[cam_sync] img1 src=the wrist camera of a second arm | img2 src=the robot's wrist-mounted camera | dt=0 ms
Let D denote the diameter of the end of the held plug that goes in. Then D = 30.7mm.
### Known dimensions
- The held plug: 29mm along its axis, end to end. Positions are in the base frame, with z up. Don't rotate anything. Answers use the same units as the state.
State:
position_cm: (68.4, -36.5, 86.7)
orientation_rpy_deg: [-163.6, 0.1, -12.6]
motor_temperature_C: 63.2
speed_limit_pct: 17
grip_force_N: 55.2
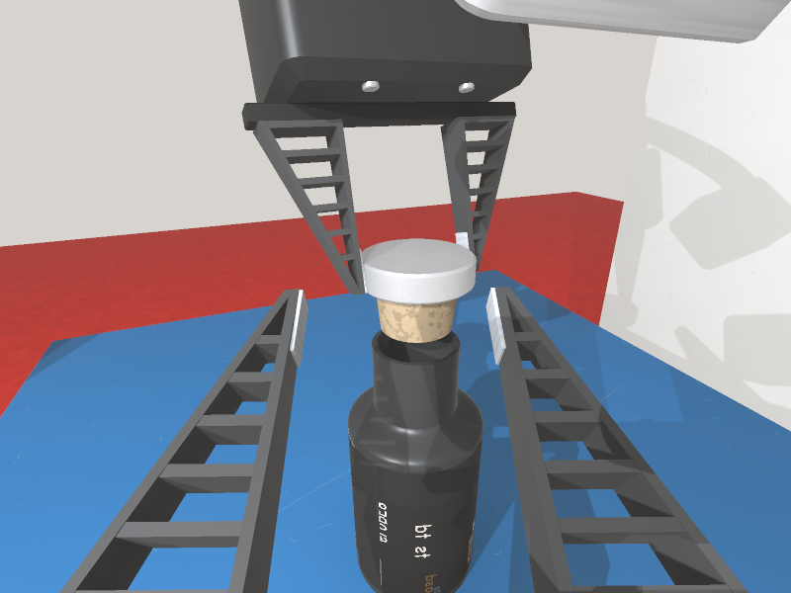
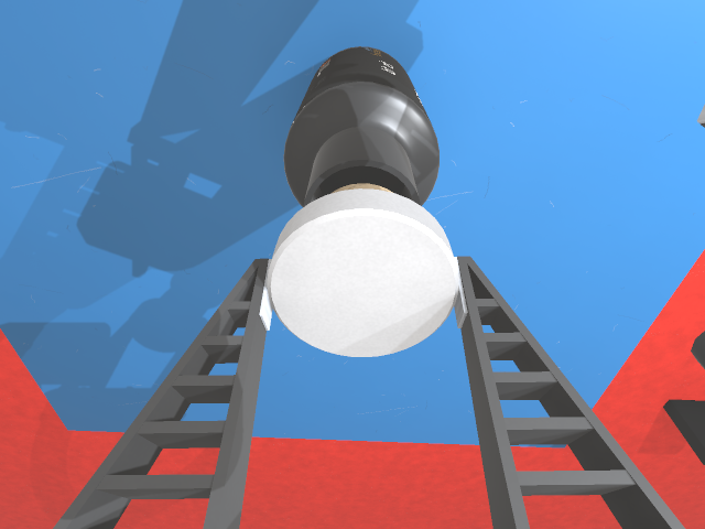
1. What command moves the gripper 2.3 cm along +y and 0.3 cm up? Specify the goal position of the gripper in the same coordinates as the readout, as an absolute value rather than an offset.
(68.4, -34.2, 87.0)
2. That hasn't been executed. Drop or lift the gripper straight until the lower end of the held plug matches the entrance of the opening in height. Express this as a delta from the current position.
(0.0, 0.0, -0.7)
